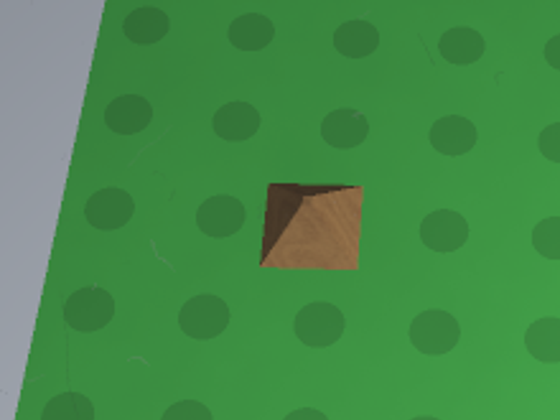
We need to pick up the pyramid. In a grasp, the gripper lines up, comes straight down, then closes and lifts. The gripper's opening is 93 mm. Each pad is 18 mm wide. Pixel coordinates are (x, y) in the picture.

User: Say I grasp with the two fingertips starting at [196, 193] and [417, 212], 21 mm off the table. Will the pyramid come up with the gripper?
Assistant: No.
